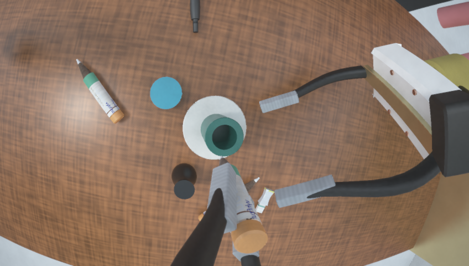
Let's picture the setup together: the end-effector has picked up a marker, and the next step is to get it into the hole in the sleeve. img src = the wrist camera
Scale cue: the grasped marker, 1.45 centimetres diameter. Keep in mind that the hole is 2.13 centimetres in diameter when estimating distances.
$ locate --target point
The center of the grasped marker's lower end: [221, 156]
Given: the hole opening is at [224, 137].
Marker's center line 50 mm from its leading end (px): [234, 195]
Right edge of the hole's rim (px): [237, 136]
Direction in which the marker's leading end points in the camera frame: [-0.19, -0.32, 0.93]
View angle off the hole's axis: 14°

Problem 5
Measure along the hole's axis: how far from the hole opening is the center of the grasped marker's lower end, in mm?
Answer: Unclear when looking along the axis: probably 17 to 36 mm. A side view would help.
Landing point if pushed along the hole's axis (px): [217, 150]

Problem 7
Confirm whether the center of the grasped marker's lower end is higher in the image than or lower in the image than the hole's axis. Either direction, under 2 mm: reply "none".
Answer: Lower

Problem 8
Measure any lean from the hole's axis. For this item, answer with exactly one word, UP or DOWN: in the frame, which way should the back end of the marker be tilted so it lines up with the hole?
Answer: UP
